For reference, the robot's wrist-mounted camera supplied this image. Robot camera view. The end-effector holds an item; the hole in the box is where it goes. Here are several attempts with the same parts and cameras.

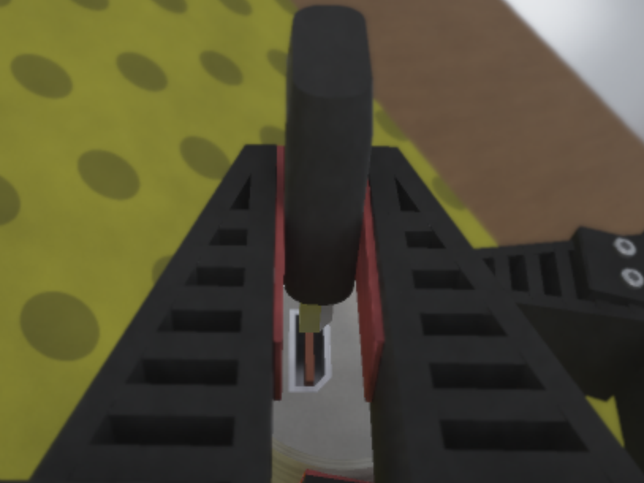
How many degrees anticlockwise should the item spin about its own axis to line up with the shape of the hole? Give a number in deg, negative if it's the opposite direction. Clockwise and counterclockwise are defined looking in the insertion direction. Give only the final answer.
0
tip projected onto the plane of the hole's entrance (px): (308, 379)

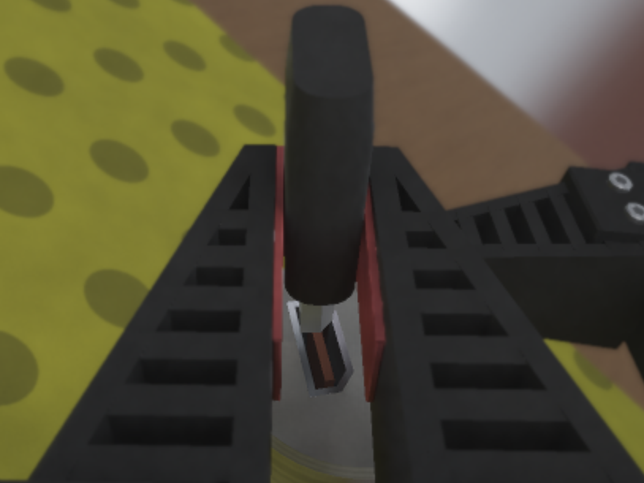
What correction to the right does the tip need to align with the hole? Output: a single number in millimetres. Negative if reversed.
1.5
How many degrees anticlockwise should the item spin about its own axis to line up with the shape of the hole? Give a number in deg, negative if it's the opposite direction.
10
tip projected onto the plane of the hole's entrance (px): (312, 321)

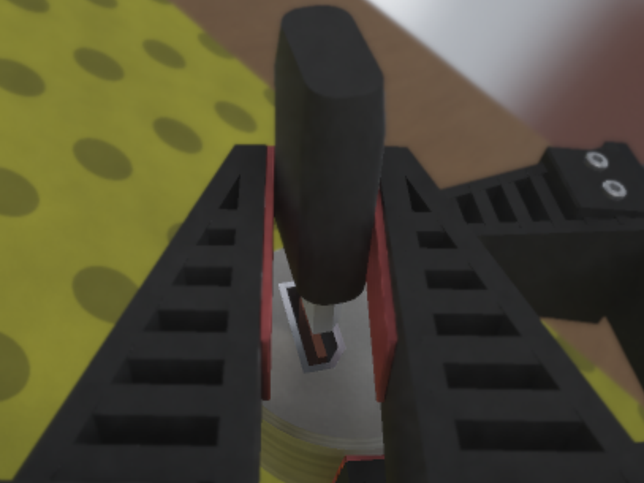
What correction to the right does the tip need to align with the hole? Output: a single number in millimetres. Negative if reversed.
-0.1
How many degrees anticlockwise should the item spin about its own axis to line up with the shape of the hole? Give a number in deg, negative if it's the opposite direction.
0
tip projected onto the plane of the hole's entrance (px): (313, 322)

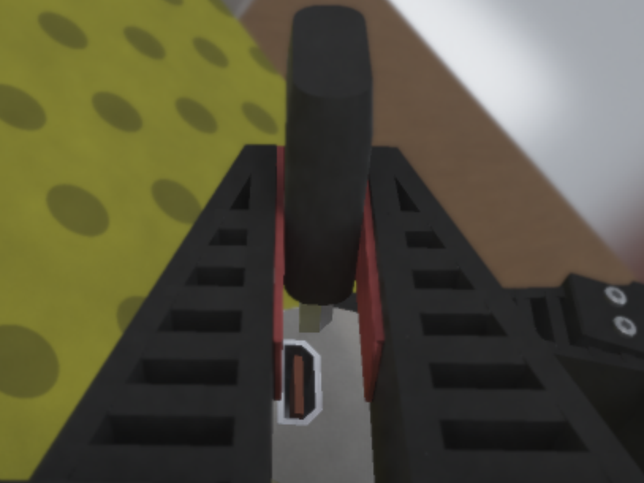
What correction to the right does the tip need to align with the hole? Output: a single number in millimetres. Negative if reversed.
0.0
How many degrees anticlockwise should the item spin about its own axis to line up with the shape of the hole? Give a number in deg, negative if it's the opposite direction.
0
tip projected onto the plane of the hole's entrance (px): (299, 381)
